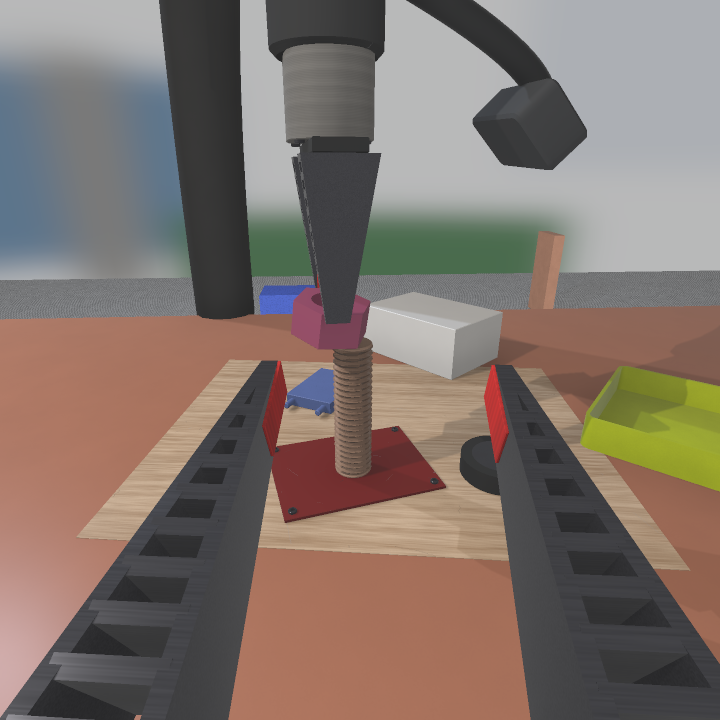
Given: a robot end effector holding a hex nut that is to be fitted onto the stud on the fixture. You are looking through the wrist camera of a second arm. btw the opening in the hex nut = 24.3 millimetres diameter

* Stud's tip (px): (352, 342)
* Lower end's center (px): (329, 333)
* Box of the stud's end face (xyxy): [334, 336, 371, 348]
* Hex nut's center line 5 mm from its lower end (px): (330, 325)
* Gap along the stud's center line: 6.0 mm
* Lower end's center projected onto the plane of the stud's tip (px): (329, 343)
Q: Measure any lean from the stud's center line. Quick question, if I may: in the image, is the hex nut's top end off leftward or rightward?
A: It is off 7° rightward.
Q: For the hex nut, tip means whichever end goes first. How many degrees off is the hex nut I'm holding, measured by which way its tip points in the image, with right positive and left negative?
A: -7°
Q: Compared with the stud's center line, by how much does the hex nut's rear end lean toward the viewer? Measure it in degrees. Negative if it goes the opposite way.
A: 6
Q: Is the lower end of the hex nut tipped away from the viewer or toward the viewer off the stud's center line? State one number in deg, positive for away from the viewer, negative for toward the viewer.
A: 6
